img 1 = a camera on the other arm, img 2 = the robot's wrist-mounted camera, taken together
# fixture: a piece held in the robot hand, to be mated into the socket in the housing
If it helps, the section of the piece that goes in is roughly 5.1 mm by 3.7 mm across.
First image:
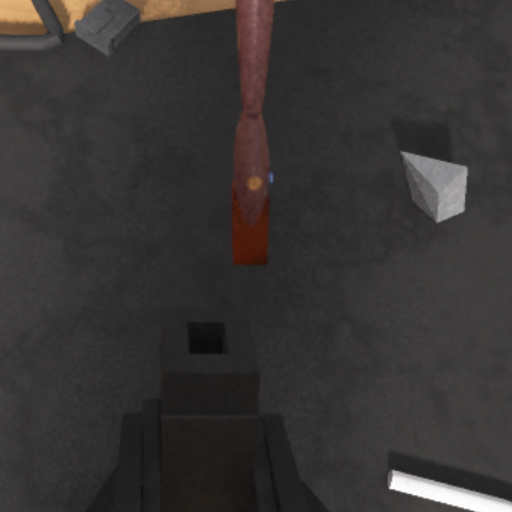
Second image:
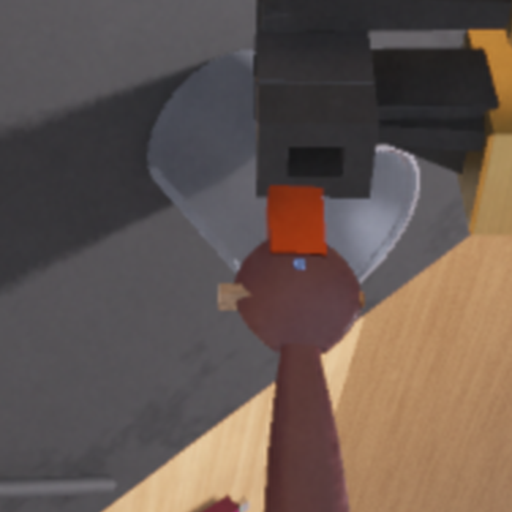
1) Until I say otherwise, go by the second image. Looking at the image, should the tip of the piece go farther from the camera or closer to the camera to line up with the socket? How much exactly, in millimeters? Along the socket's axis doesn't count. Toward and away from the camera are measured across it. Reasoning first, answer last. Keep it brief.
The second image: tip at (293, 198), socket at (315, 162)
The first image: tip at (248, 253), socket at (207, 337)
Let g be the gap along the axis, d the offset away from the second image's camera, and s the offset to the right in the second image
s ≈ -2.4 mm
In the second image it looks 3.4 mm out along the axis: 0.71 g + 0.71 d + 0.01 s = 3.4
In the first image it looks 4.4 mm across the axis (right is positive): -0.98 d + 0.18 s = 4.4
Solving: g = 9.8 mm, d = -4.9 mm
Answer: farther, 4.9 mm
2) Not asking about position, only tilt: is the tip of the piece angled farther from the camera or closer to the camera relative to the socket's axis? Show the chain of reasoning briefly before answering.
If it were straight, the piece would be seen about 46° from end-on
It's seen about 49° from end-on
Its back end leans 49 - 46 = 3° farther from the camera, so its tip points closer to the camera
Answer: closer
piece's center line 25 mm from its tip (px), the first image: (253, 39)
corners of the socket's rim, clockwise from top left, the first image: (187, 322), (223, 322), (228, 353), (189, 353)
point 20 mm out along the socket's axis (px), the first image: (213, 183)
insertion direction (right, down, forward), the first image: [0.00, 0.91, 0.43]
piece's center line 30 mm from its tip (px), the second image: (305, 479)
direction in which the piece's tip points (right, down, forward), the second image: [0.02, -0.74, 0.67]
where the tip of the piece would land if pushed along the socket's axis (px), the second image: (291, 129)
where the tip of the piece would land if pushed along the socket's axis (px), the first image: (244, 322)
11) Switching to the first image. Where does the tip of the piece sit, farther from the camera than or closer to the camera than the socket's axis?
farther
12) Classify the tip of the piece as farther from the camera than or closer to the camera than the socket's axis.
farther
